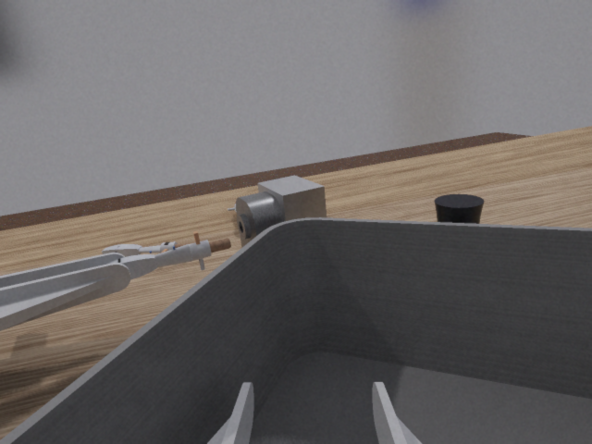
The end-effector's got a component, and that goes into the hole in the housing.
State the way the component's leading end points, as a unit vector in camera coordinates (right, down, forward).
[0.92, -0.23, 0.33]
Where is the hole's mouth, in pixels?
x=241, y=227
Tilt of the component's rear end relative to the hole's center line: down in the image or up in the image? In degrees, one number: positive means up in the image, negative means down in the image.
1
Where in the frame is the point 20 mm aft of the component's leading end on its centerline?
x=191, y=252
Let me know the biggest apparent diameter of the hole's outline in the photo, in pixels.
12 px
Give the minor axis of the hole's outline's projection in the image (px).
3 px
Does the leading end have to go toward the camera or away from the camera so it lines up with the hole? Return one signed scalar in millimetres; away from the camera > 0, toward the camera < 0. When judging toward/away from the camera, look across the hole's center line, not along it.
-2.6
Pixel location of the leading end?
x=229, y=242
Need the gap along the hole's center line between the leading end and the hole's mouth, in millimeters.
7.3 mm
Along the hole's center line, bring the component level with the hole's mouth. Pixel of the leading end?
x=242, y=239
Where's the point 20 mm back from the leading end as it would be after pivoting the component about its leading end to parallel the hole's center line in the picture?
x=192, y=252
